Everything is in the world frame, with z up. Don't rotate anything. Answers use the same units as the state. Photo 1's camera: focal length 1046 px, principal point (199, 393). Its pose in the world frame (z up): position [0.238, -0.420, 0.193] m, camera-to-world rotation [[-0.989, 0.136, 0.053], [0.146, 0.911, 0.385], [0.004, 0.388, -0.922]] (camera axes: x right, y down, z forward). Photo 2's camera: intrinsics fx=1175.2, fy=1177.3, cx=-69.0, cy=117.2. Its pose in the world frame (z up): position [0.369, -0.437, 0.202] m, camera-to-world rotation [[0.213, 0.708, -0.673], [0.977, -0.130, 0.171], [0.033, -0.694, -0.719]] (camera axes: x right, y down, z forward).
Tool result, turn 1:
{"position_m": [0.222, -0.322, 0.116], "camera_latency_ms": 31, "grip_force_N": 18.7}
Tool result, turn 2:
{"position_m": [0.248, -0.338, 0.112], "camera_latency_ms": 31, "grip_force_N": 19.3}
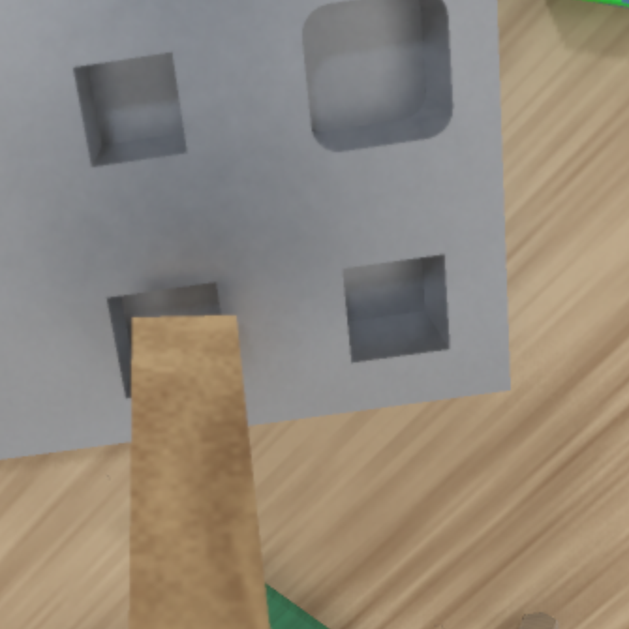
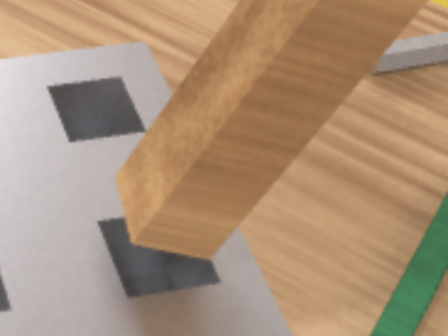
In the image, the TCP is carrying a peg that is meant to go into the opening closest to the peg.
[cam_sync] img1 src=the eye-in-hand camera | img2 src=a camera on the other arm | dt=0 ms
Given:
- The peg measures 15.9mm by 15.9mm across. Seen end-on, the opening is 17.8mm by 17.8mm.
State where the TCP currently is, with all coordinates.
[0.248, -0.338, 0.112]
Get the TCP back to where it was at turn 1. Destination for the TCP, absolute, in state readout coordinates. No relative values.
[0.222, -0.322, 0.116]
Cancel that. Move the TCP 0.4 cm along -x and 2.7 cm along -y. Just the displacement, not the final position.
[-0.004, -0.027, 0.000]
